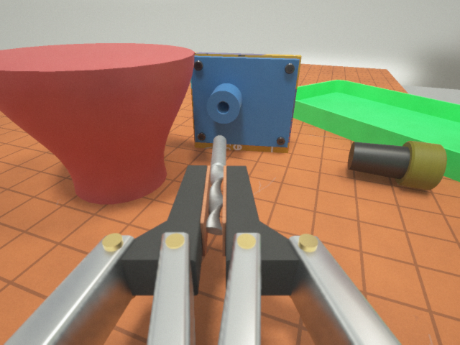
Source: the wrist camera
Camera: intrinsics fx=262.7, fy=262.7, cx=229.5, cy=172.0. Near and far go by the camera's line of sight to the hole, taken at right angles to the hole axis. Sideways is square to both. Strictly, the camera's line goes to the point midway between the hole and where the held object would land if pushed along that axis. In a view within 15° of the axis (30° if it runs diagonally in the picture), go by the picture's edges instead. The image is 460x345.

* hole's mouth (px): (223, 107)
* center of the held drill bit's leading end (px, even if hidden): (219, 140)
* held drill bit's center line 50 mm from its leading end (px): (216, 200)
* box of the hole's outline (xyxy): [217, 101, 228, 113]
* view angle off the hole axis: 19 degrees
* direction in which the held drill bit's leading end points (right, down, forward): [-0.01, -0.53, 0.85]
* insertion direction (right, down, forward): [0.11, -0.51, 0.85]
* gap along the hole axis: 36 mm
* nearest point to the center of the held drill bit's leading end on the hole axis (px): (213, 129)
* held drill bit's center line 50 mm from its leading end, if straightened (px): (199, 197)
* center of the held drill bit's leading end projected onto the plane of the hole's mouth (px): (227, 117)
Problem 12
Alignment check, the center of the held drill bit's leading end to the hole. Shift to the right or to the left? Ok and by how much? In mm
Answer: left, 5 mm
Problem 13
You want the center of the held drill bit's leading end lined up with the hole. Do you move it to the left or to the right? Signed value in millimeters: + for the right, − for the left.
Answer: -5
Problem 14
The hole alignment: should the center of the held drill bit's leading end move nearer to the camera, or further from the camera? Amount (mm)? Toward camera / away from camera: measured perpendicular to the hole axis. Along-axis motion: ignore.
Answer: nearer, 5 mm
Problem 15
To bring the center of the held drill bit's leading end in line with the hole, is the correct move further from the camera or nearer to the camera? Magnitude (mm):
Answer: nearer, 5 mm
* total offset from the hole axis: 7 mm
